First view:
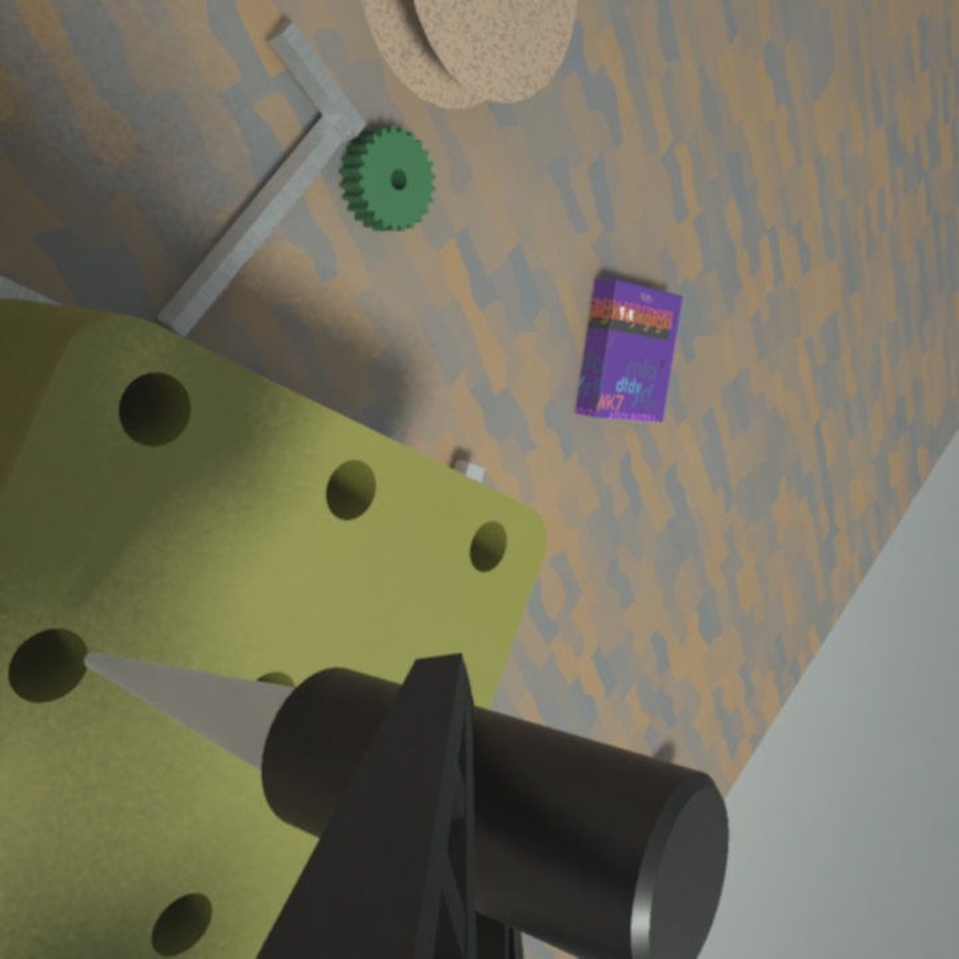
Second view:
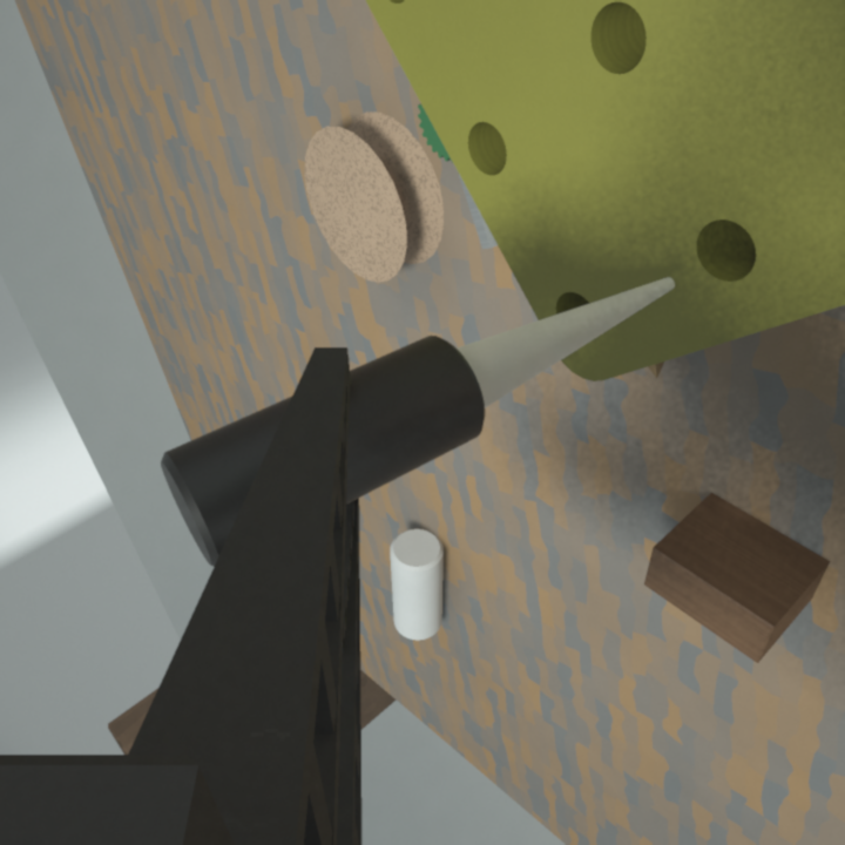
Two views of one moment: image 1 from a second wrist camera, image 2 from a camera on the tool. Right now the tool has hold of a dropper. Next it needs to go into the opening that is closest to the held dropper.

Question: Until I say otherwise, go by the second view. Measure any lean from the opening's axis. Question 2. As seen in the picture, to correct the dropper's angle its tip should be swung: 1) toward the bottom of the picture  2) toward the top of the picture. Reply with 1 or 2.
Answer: 2
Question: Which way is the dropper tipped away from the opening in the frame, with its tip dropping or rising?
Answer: dropping
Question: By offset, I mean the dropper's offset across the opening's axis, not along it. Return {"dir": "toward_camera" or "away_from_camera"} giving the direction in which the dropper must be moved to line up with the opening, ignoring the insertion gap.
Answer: {"dir": "toward_camera"}
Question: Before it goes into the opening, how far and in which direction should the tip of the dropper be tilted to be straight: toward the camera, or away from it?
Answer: 7° away from the camera
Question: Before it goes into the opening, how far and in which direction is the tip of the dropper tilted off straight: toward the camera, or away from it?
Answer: 7° toward the camera
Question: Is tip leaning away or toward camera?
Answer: toward
